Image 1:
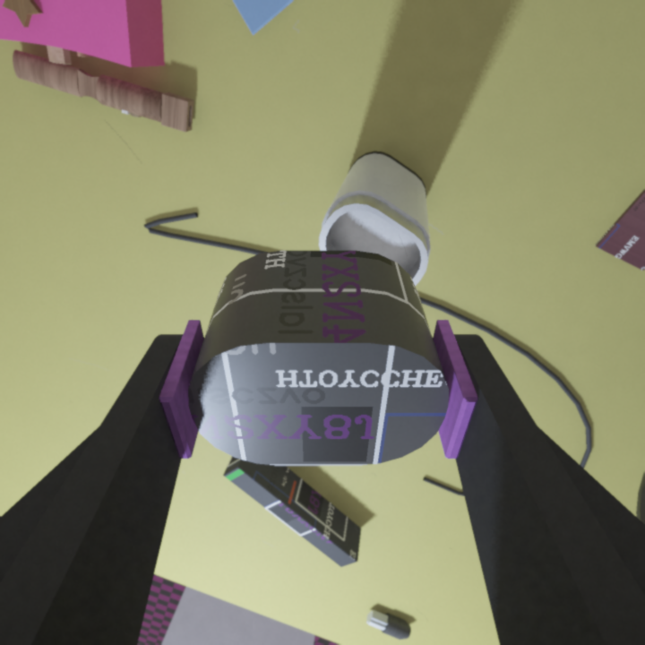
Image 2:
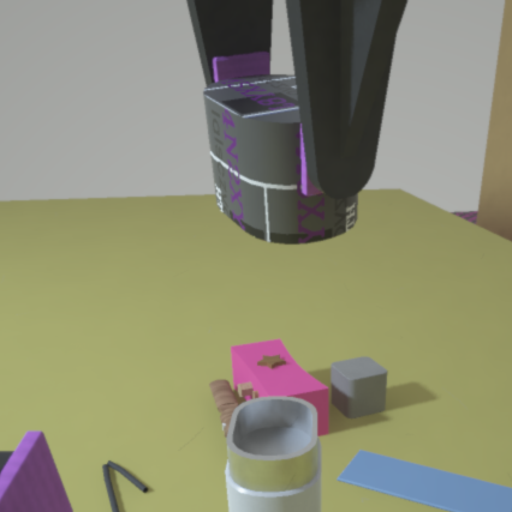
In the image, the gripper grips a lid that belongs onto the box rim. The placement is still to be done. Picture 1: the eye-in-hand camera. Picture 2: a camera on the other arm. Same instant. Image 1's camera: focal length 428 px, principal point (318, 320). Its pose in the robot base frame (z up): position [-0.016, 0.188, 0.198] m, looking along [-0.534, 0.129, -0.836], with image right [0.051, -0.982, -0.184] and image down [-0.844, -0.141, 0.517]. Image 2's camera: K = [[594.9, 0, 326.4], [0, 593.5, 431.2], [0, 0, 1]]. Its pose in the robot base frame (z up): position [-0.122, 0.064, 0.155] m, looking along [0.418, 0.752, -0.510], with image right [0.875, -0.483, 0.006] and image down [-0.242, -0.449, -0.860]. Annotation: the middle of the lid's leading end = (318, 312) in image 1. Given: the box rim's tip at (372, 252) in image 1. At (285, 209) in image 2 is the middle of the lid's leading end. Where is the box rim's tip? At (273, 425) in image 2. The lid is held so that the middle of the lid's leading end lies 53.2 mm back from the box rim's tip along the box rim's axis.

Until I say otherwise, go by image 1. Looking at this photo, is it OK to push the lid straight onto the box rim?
Not yet. Tilt the lid's tail end 12° left and 4° to the near side, pivoting on its leading end. Twist it 30° clockwise, as seen from its tail end. Move the lid 9 mm right and 8 mm to the far side. Then push it straight on.
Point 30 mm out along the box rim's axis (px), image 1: (363, 299)
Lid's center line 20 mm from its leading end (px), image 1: (318, 390)
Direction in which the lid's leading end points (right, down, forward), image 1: [0.00, -0.62, 0.78]
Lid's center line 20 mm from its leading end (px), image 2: (281, 118)
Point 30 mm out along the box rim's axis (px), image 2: (268, 318)
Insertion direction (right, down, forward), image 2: [-0.01, 0.86, 0.51]
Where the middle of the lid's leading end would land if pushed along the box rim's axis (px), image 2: (291, 406)
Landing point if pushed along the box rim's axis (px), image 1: (351, 222)
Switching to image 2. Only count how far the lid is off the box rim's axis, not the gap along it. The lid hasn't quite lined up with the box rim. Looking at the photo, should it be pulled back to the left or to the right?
It should be pulled back to the left.
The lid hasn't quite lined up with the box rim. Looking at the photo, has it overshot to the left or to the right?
It has overshot to the right.
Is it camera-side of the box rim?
No.
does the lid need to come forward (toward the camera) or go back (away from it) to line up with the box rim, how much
forward, 10 mm
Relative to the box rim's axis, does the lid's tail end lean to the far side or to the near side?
Near side
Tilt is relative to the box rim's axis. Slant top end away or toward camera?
away
